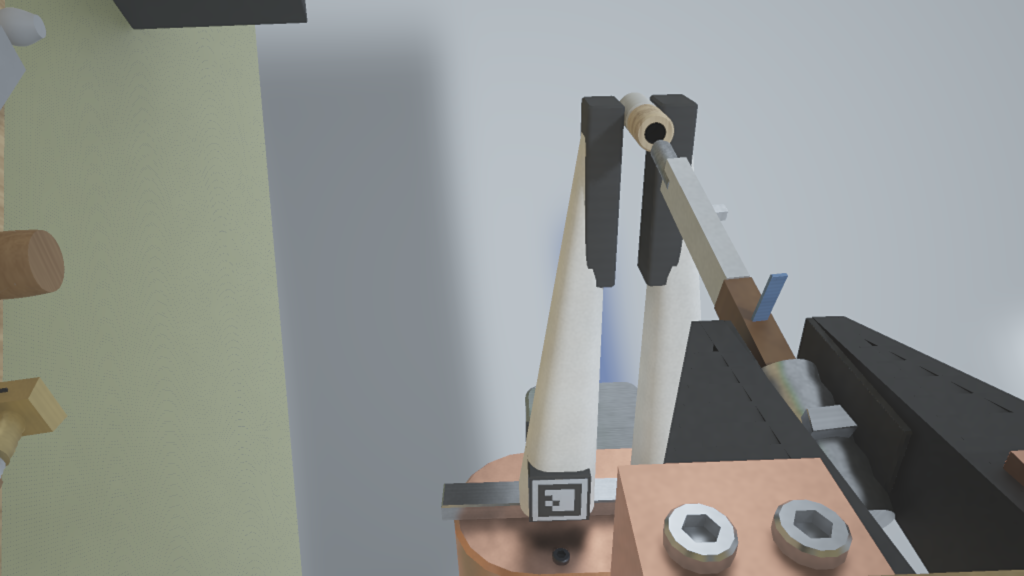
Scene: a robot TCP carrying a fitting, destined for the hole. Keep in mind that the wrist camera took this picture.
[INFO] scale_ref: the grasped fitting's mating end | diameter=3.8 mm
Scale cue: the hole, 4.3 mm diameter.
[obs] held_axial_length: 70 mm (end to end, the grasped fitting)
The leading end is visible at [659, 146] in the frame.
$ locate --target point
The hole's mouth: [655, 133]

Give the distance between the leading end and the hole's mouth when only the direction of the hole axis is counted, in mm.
7.7 mm
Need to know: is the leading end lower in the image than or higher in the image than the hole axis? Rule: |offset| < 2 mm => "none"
none
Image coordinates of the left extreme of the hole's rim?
[644, 133]
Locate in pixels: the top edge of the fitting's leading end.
[660, 140]
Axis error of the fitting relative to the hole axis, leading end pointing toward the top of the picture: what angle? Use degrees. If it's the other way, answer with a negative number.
19
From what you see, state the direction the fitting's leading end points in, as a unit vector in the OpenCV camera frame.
[-0.13, -0.73, 0.67]
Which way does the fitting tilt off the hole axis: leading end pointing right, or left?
Left
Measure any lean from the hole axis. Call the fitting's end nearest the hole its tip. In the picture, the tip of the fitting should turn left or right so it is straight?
right
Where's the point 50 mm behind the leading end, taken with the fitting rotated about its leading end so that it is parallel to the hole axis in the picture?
[763, 265]
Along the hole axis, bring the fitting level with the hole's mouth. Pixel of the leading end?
[650, 136]
